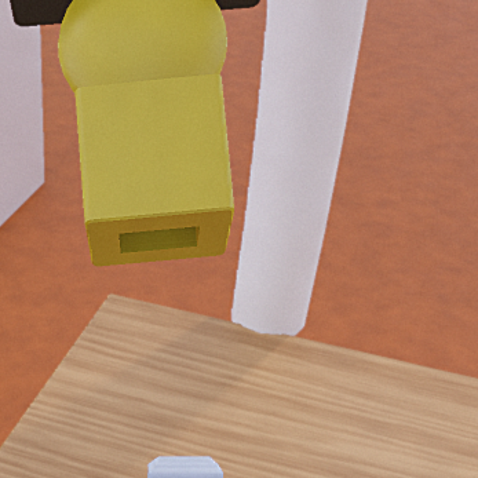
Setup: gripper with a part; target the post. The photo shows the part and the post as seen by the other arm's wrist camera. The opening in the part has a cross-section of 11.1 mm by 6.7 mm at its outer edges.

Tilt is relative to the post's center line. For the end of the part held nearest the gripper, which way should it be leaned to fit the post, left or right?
right
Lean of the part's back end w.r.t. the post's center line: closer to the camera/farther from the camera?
farther
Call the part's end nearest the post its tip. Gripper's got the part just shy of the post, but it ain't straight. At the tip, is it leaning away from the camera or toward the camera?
Toward
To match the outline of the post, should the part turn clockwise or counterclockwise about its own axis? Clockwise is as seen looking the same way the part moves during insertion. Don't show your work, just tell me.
counterclockwise
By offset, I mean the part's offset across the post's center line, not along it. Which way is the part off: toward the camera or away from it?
Away from the camera, 5 mm.
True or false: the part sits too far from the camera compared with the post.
True
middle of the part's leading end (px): (159, 240)
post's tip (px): (184, 458)
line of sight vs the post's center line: 79°
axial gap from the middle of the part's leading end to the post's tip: 30 mm
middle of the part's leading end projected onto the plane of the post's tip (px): (156, 451)
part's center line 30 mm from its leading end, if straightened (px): (162, 4)
